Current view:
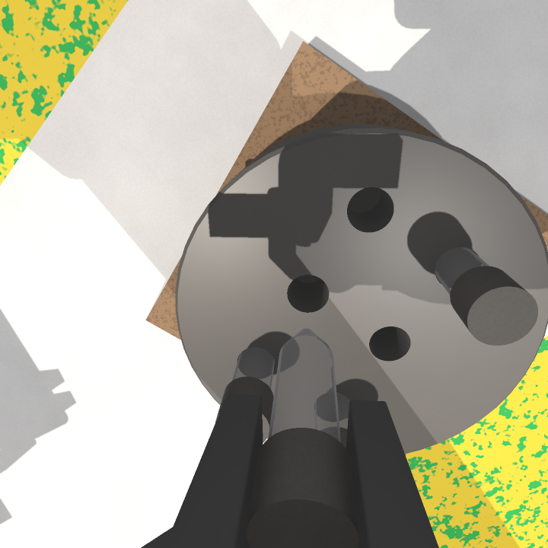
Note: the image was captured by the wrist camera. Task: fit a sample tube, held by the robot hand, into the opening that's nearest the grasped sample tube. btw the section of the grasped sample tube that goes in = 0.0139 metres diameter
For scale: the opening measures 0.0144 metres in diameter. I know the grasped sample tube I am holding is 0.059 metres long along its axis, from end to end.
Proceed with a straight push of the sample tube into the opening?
Yes. It's lined up and straight, so guide it straight in.
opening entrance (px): (307, 294)
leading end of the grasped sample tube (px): (306, 333)
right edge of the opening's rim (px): (329, 294)
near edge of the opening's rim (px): (308, 274)
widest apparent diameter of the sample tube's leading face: 12 px
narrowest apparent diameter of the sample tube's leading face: 11 px
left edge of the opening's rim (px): (287, 293)
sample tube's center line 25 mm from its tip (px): (305, 390)
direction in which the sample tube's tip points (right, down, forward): [0.09, -0.38, 0.92]
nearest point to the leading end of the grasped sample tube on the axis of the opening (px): (307, 334)
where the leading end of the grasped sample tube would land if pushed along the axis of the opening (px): (307, 293)
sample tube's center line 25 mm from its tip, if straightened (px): (305, 390)
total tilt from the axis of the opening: 0°
